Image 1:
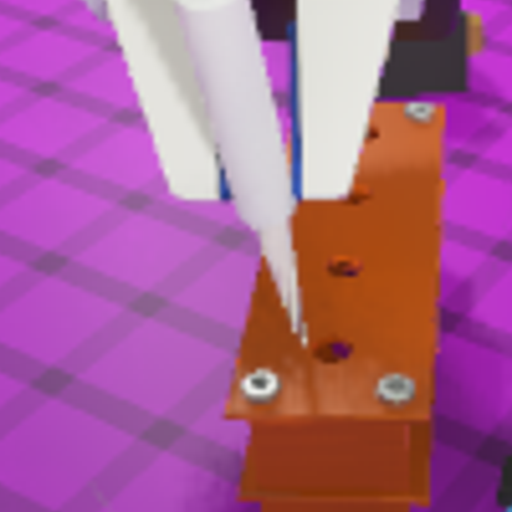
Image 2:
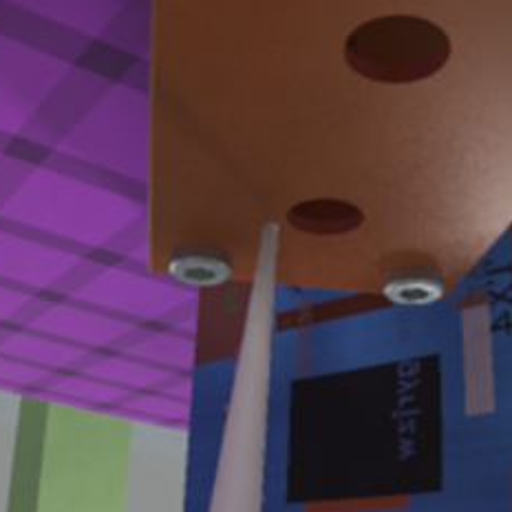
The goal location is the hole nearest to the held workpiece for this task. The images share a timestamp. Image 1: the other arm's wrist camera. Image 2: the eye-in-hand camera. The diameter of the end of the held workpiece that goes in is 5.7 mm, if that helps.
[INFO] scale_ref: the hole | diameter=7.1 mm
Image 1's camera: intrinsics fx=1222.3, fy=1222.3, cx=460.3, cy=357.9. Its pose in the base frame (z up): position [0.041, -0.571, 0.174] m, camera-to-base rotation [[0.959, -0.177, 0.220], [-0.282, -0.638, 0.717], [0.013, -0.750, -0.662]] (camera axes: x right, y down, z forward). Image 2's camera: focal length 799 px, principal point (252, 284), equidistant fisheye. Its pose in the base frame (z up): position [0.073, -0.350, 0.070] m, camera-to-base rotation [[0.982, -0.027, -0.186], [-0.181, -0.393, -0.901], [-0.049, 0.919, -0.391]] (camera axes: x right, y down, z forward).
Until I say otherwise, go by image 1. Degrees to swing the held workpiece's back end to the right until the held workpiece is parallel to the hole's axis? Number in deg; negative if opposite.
5

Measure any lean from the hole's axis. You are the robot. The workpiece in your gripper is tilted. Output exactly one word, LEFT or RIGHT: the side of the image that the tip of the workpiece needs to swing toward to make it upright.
LEFT

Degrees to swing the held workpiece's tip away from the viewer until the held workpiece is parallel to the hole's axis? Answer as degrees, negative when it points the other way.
-15

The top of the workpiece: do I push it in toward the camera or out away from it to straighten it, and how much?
Out away from the camera, 15 degrees

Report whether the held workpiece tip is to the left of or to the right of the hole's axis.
Left

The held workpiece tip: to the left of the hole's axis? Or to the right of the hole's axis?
Left

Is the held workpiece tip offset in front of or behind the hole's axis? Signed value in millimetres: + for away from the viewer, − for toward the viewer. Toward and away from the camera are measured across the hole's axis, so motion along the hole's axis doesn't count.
0.9
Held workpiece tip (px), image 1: (302, 342)
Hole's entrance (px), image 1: (331, 349)
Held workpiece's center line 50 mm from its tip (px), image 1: (249, 140)
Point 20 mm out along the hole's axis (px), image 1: (324, 255)
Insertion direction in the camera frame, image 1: [-0.01, 0.75, 0.66]
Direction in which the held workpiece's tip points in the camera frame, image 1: [0.04, 0.54, 0.84]
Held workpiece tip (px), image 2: (271, 224)
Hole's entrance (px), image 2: (325, 217)
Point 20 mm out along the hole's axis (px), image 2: (321, 438)
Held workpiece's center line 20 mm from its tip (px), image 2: (242, 452)
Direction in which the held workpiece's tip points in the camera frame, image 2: [0.13, -0.98, 0.13]
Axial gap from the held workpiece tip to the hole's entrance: 1.3 mm
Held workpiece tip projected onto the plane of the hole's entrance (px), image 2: (272, 211)
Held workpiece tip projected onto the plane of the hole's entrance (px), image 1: (303, 348)

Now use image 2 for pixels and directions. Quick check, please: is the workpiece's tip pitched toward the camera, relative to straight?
Yes
